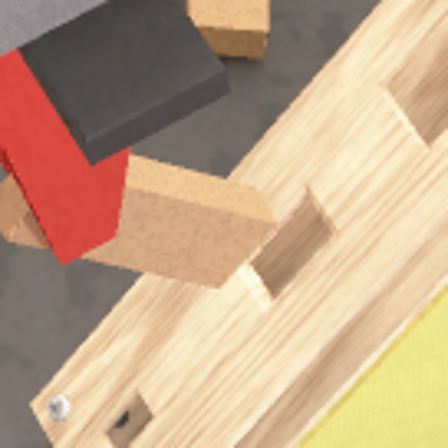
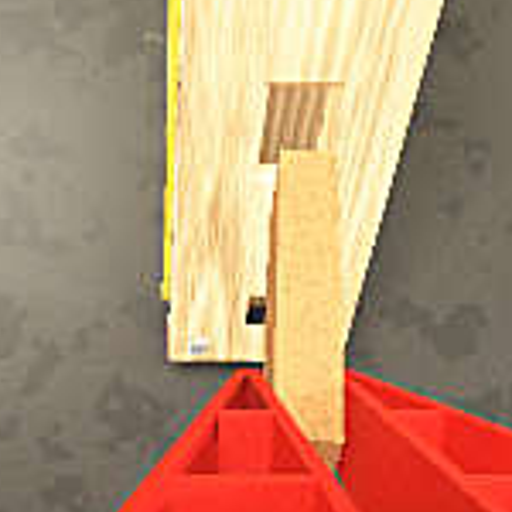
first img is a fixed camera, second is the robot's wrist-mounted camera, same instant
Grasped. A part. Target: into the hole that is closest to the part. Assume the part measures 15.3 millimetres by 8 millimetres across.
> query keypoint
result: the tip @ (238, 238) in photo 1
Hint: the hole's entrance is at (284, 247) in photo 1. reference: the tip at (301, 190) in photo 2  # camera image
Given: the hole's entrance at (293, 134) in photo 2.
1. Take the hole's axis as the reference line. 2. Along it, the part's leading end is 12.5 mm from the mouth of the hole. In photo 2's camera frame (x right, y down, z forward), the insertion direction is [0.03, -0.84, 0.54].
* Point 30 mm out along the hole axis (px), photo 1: (161, 227)
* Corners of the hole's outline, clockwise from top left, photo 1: (302, 192), (329, 233), (267, 302), (241, 261)
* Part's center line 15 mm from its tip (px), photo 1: (173, 222)
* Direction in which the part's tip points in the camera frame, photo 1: [0.74, 0.21, 0.64]
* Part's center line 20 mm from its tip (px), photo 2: (300, 297)
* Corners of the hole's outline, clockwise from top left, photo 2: (269, 90), (331, 91), (314, 174), (258, 173)
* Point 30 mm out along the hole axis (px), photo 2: (305, 287)
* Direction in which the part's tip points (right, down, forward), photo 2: [0.09, -0.83, 0.55]
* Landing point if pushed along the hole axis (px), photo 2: (296, 130)
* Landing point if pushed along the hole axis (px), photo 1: (288, 246)
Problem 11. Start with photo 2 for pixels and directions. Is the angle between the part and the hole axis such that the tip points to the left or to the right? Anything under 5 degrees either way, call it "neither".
neither
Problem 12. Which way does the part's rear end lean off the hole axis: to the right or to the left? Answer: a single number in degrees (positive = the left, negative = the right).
3.8
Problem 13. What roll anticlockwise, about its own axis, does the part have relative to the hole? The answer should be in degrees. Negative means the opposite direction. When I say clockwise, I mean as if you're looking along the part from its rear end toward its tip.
0.0
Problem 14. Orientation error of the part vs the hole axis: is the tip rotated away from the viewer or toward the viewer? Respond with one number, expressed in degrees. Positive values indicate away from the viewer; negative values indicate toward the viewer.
1.4
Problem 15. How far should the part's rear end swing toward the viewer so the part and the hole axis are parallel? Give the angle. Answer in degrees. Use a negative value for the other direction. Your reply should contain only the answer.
-1.4
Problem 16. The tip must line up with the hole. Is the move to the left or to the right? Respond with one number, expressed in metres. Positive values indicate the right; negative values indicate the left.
-0.0006
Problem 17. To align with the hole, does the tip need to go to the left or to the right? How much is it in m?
0.0006 m left
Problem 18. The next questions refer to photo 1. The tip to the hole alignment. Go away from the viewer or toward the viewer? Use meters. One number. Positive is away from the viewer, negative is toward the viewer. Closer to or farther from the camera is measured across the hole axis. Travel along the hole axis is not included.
0.0008
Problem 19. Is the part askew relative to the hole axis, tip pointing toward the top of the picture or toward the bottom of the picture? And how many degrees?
3.1 degrees down
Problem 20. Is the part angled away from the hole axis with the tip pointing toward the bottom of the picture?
Yes
